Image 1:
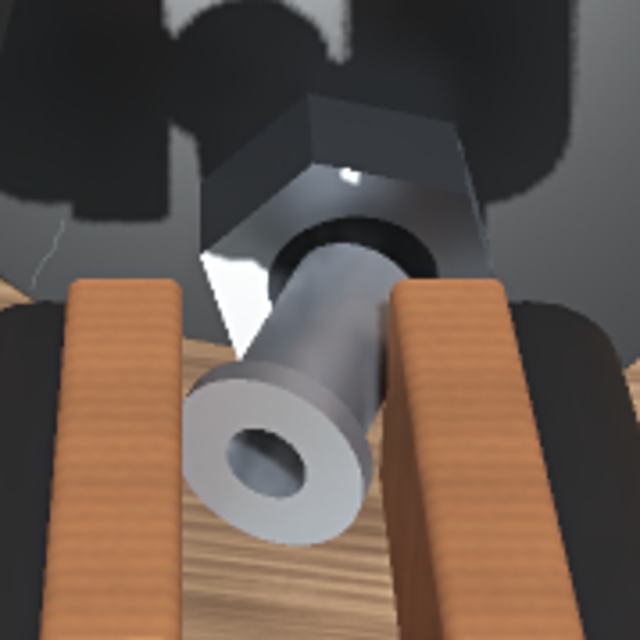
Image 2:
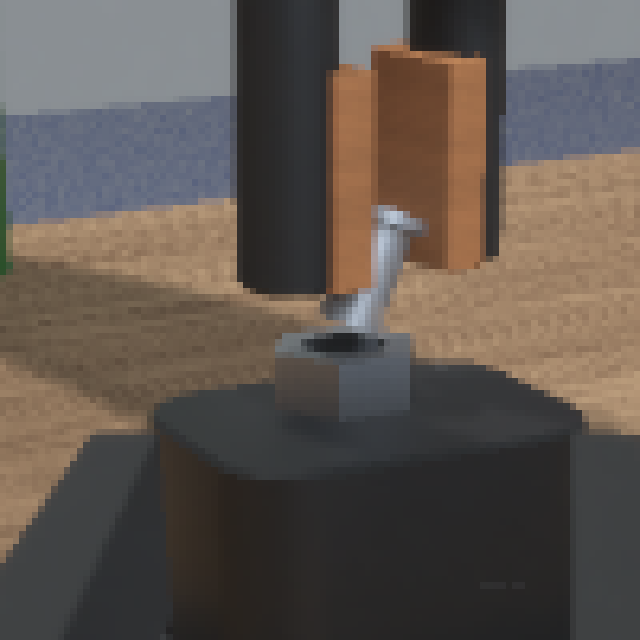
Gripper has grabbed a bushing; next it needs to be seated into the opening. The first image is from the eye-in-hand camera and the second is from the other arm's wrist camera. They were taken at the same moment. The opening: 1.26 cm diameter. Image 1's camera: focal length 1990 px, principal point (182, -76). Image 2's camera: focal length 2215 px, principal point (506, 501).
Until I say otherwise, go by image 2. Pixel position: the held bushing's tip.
(348, 325)
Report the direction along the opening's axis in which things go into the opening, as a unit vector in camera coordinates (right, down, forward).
[0.00, 0.95, 0.32]
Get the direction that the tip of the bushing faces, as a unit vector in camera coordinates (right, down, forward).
[-0.31, 0.95, 0.06]
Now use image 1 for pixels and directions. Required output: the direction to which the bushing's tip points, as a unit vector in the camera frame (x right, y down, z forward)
[0.40, -0.42, 0.81]
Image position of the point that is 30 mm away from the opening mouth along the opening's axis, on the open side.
(389, 611)
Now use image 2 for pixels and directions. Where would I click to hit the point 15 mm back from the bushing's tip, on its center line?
(379, 229)
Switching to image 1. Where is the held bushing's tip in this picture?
(357, 301)
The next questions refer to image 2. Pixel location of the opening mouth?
(344, 344)
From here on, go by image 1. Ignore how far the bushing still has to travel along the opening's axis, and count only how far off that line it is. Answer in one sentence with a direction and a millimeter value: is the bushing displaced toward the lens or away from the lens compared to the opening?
It is displaced 1.0 mm toward the lens.
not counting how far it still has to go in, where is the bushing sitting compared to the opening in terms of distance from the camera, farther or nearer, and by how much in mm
nearer, 1.0 mm
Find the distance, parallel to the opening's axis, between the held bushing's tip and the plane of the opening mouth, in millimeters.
3.0 mm
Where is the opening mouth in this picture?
(352, 285)
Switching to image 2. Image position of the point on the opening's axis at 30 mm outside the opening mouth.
(340, 142)
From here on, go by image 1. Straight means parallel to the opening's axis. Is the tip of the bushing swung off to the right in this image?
Yes.
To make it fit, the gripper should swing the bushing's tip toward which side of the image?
Left
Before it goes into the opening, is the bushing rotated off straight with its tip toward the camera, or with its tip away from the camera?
It's rotated with its tip away from the camera.
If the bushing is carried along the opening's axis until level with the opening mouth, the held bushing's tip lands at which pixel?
(353, 274)
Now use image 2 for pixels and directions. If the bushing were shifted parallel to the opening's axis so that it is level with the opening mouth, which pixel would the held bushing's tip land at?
(348, 345)
